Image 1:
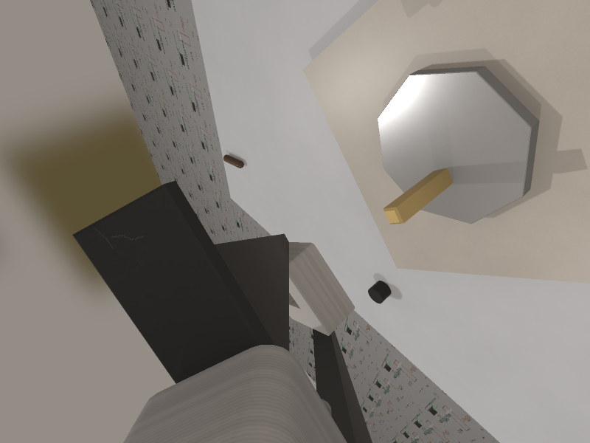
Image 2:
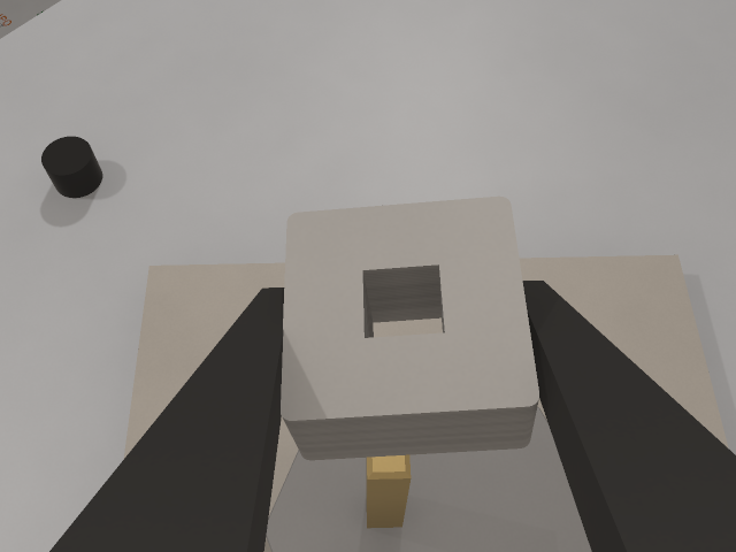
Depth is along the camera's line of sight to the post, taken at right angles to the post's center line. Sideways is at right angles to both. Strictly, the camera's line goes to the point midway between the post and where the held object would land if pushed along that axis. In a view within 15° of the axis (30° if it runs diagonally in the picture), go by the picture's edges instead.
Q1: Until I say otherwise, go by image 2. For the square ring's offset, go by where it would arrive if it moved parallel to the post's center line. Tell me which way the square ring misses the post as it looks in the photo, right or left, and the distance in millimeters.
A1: Right, 2.1 millimeters
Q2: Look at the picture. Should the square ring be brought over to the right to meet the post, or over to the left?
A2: left
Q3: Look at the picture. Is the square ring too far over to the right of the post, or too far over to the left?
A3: right
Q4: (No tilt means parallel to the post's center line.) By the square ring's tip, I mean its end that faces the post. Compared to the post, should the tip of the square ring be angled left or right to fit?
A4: Left.
